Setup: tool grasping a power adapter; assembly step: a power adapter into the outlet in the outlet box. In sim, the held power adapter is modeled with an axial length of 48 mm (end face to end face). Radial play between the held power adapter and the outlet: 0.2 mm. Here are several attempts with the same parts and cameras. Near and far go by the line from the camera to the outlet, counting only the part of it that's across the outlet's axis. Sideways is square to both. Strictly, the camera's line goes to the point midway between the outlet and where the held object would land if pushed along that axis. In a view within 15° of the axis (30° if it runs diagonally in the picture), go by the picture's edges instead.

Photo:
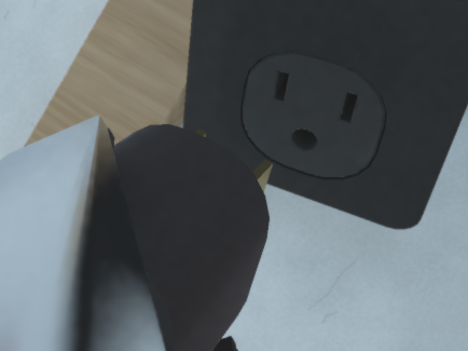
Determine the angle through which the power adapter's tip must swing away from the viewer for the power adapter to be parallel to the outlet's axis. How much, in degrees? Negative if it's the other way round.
-14.9

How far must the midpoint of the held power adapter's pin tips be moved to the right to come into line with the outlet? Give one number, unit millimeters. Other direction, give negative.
8

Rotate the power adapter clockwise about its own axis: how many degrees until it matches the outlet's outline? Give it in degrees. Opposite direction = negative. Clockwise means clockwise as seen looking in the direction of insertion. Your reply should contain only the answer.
-1.9

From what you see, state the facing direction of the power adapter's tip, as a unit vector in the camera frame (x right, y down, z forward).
[0.52, -0.28, 0.81]

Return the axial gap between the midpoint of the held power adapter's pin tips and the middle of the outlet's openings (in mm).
20

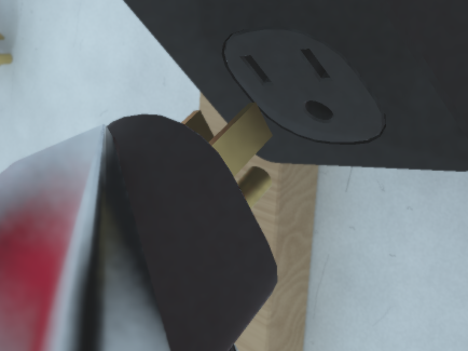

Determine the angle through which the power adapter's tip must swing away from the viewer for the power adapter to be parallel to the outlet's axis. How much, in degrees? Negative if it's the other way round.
-13.6

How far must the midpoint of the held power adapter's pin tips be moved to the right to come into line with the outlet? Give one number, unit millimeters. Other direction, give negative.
3

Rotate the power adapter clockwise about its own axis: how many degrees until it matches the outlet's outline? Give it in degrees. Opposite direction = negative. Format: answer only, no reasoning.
1.7

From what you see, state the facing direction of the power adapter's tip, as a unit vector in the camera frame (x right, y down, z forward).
[0.63, -0.49, 0.60]

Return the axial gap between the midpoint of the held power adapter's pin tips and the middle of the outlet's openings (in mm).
13

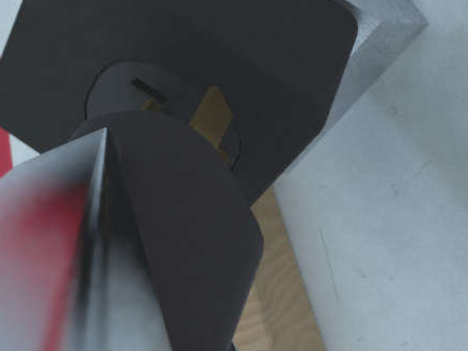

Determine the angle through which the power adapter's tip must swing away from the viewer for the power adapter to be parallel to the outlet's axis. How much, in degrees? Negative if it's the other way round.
2.2

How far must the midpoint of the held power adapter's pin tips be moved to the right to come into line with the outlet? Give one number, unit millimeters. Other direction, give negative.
-6

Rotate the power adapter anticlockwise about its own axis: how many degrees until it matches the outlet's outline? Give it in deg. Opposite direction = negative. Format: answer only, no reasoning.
36.7

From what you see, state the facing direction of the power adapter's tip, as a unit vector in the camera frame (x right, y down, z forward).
[0.40, -0.57, 0.72]

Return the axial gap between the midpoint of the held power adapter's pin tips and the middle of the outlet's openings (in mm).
0

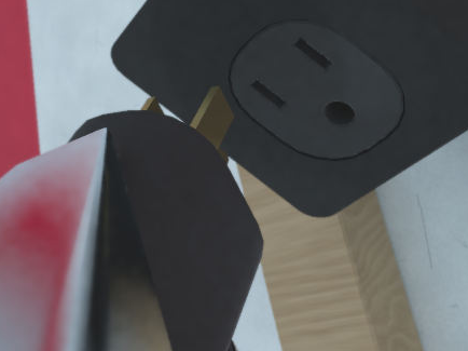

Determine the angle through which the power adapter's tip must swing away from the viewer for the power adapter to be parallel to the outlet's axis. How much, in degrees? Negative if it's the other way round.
0.1

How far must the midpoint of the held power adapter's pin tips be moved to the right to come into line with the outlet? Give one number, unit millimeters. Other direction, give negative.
14

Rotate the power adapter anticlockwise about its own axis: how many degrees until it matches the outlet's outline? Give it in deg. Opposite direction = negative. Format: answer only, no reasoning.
30.9

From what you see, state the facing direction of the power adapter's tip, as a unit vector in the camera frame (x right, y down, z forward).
[0.40, -0.57, 0.72]

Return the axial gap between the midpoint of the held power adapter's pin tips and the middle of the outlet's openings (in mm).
11

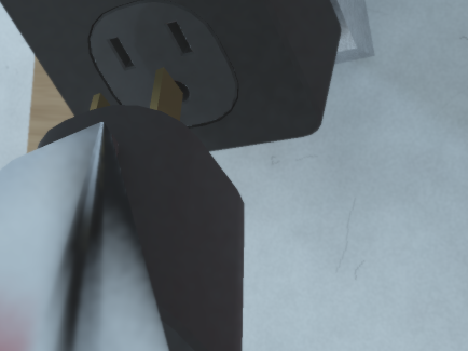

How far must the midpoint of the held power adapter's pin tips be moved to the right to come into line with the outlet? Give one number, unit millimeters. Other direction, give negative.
-2

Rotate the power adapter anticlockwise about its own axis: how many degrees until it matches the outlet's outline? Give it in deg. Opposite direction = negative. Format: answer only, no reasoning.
-3.2

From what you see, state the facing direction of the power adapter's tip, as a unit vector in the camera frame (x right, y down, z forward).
[0.13, -0.63, 0.76]

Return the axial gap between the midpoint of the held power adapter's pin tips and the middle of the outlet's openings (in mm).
12

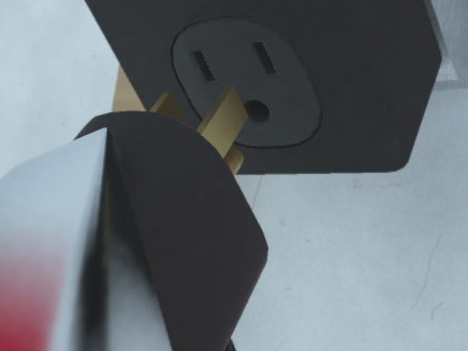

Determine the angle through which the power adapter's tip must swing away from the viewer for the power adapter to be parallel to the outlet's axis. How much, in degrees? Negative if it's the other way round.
1.0

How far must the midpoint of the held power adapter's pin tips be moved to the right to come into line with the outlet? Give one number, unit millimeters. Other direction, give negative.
0

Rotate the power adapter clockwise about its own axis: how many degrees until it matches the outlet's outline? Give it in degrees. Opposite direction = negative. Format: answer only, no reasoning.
0.0

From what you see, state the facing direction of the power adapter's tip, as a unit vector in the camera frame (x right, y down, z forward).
[0.48, -0.59, 0.65]

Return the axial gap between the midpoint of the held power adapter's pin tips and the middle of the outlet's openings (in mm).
11

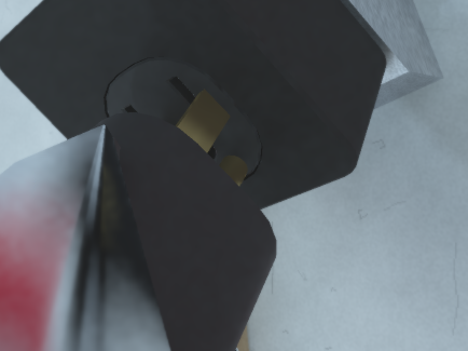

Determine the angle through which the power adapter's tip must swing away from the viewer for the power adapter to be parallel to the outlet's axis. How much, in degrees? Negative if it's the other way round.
-1.1

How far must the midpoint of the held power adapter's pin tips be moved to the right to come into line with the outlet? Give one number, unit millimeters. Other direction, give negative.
-6

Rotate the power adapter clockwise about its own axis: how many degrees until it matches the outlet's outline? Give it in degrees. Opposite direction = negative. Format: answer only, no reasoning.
4.5

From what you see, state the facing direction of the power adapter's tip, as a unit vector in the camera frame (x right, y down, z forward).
[0.45, -0.51, 0.73]

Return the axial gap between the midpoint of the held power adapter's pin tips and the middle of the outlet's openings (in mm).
1

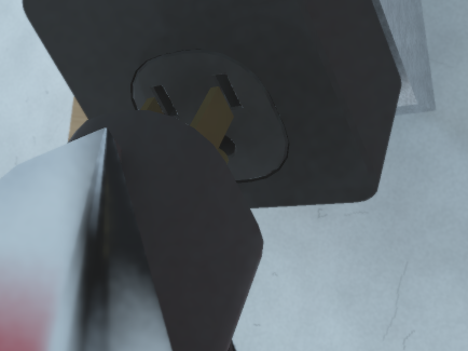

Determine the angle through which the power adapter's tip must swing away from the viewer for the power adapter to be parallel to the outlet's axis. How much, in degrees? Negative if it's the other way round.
0.0

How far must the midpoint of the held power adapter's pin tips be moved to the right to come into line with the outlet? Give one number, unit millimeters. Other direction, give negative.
0

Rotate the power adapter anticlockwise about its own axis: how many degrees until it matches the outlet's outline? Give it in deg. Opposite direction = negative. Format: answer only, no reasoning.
0.0

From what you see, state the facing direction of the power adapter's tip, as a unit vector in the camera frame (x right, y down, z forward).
[0.40, -0.57, 0.72]

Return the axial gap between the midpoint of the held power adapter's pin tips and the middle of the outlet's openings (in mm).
2
